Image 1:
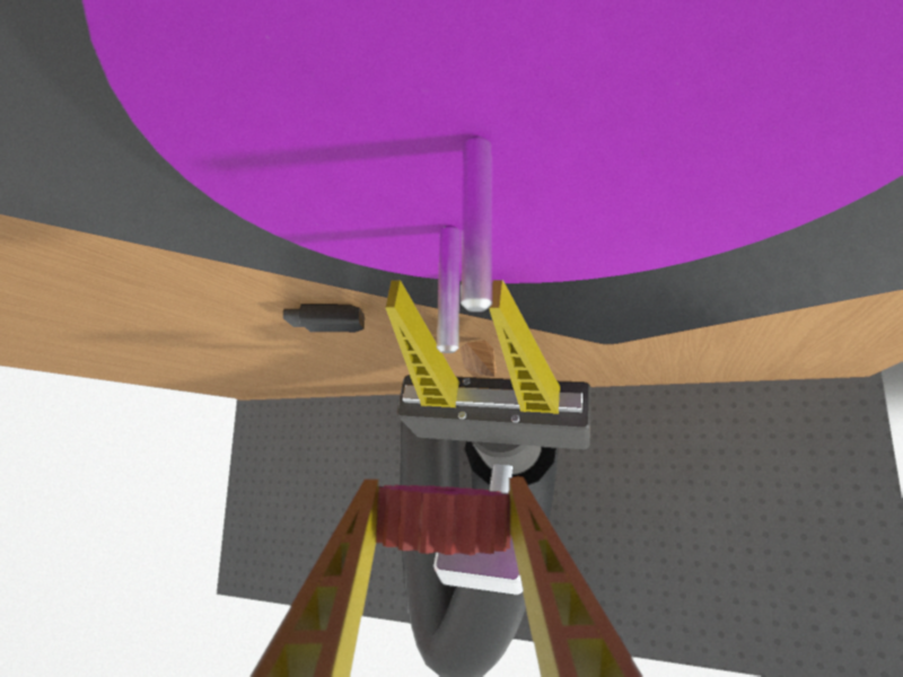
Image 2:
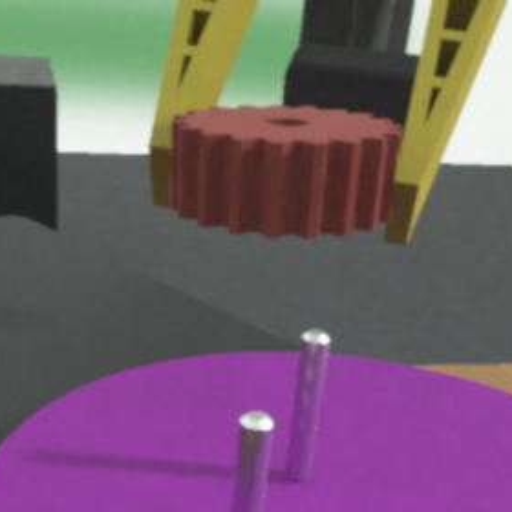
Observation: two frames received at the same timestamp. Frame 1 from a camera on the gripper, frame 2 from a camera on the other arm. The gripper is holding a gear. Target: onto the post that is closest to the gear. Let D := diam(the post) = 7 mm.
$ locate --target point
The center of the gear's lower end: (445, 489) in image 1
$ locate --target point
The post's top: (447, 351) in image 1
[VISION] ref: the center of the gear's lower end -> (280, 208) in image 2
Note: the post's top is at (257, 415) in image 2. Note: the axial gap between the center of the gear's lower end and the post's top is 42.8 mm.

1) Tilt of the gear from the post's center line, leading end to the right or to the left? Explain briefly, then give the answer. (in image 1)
Leading end at (445, 489)
10 mm back along its center line: (443, 524)
If it were straight, that would be at (444, 524)
The difference has a component of 1.4 px to the left
At about 3.34 px/mm, that's 1.4 / 3.34 = 0.4 mm
Its tail end leans asin(0.4 / 10) = 2° that way, so its leading end points to the right
Answer: right
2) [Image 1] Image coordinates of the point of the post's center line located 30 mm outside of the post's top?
(446, 446)
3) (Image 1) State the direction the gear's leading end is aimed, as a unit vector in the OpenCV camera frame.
[0.06, -0.97, 0.22]
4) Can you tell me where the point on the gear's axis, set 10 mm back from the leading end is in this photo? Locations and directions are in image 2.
(284, 152)
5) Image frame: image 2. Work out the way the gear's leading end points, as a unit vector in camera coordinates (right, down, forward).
[-0.02, 0.88, 0.47]
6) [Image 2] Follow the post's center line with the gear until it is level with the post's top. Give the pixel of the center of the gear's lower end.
(256, 415)
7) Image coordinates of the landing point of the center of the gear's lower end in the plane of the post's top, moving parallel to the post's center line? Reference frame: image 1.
(447, 351)
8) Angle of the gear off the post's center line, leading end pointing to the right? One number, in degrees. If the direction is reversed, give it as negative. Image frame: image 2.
2
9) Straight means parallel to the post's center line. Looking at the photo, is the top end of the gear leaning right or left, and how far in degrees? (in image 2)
Left, 2°
